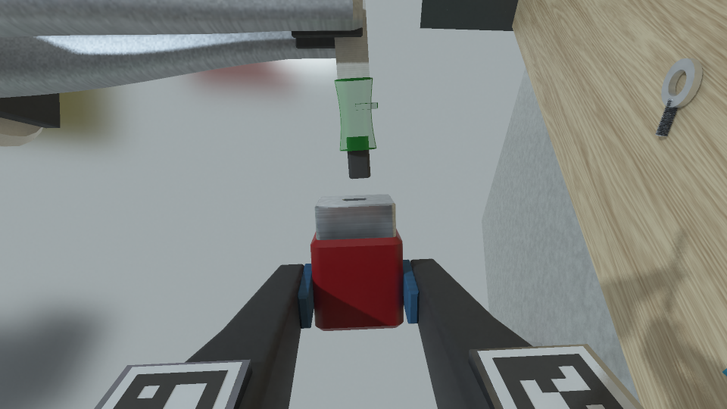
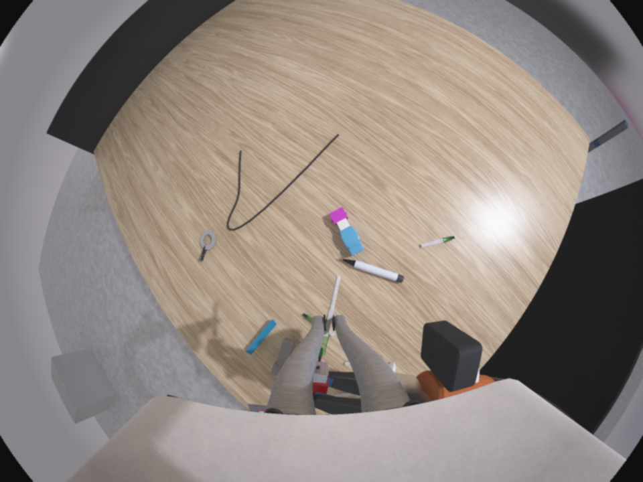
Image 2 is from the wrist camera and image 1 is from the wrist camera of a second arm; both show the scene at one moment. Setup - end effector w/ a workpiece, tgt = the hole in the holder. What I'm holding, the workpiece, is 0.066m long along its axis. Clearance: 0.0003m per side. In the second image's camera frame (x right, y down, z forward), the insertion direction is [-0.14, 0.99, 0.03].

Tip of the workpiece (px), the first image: x=360, y=177
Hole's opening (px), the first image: x=354, y=199
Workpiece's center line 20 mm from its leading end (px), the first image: x=354, y=93
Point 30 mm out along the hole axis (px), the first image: x=350, y=73
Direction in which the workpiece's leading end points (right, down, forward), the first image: [0.06, 0.97, 0.23]
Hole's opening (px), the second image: x=318, y=367
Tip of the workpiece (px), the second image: x=319, y=360
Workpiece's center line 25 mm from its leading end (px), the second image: x=326, y=331
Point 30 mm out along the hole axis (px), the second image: x=323, y=332
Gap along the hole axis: 5.4 mm
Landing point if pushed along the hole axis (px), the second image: x=318, y=366
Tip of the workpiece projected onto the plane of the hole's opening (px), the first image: x=360, y=199
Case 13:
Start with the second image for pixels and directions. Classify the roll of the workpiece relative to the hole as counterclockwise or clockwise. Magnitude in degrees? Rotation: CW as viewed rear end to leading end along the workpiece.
Hard to tell from this view: probably between 10.0° clockwise and 23.0° counterclockwise. A closer look or another angle would help.
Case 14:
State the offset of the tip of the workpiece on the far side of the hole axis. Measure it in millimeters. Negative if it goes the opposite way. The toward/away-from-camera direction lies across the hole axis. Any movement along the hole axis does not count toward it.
1.4
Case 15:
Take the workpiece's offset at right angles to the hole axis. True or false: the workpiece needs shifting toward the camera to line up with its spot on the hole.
True
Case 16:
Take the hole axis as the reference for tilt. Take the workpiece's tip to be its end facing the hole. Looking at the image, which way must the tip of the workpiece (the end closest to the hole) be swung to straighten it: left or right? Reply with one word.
right
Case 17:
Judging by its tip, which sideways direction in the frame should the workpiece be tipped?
Right
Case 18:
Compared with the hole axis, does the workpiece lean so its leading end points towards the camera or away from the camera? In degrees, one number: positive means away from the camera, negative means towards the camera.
1.6
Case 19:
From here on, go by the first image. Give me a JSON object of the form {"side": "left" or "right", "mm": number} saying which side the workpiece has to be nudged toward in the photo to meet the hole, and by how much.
{"side": "left", "mm": 1.4}
